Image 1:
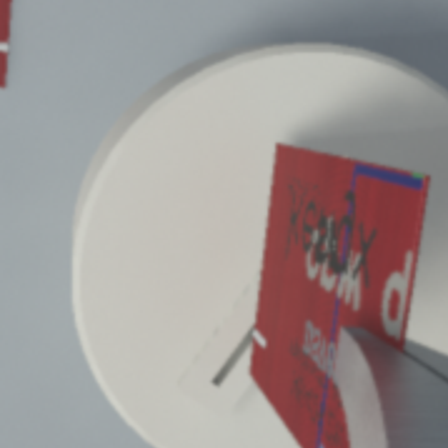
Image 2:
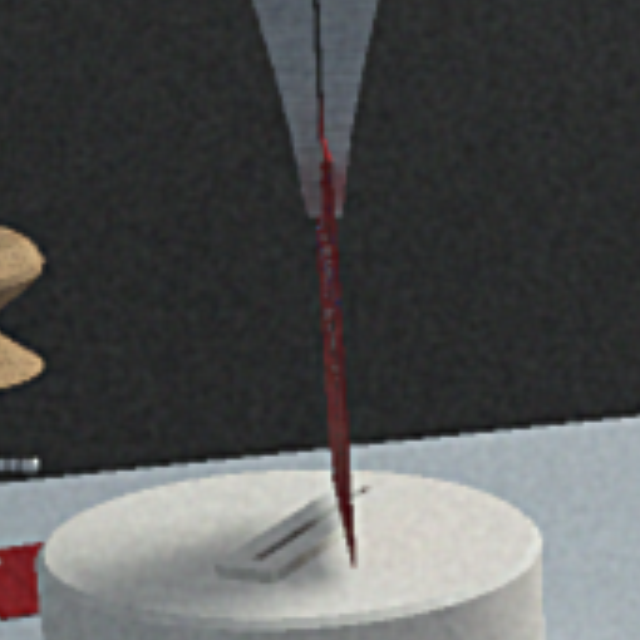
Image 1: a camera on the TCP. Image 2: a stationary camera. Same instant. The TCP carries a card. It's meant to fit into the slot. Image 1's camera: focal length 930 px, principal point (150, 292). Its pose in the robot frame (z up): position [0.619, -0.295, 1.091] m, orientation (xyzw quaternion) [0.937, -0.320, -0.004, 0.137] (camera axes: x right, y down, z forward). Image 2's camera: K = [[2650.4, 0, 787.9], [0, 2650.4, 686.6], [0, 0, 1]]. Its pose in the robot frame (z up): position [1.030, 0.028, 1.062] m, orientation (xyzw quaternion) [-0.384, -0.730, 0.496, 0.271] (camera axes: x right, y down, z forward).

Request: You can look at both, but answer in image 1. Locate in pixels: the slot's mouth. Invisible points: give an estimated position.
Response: (283, 291)

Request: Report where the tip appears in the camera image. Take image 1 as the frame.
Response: (263, 261)

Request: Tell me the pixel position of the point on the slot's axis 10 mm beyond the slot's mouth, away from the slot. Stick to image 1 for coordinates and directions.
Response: (293, 303)

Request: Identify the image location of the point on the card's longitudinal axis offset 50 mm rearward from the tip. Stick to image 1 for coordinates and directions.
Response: (325, 310)

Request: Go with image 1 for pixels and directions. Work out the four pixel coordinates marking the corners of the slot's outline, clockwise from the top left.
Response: (351, 190), (359, 196), (218, 387), (210, 382)

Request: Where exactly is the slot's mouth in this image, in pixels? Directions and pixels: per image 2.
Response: (314, 521)

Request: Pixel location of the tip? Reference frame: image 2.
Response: (343, 523)

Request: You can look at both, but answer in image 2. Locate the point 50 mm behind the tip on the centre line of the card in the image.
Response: (330, 301)

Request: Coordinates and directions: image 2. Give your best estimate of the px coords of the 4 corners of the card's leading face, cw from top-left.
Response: (332, 484), (336, 483), (356, 565), (351, 565)

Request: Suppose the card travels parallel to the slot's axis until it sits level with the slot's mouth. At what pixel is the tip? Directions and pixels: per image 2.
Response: (344, 530)

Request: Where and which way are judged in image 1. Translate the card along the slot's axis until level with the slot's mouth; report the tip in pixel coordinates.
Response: (262, 259)

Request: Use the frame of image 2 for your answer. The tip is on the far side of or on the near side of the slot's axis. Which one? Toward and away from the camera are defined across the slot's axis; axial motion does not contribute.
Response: near side

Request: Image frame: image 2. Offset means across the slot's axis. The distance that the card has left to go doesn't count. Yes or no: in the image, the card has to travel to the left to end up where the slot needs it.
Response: Yes

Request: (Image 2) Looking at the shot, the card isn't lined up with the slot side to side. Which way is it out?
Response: Right

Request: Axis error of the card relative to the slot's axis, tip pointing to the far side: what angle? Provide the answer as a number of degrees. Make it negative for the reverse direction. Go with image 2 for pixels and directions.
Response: 3

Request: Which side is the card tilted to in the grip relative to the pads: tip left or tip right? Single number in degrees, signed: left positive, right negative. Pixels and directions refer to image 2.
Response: -1

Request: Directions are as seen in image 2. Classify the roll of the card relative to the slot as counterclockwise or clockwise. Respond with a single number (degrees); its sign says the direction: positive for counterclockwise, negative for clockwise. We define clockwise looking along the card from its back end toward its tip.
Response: 29

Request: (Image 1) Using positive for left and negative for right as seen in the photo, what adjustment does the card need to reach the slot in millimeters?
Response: -5.3 mm

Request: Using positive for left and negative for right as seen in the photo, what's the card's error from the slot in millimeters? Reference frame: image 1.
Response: +5.3 mm
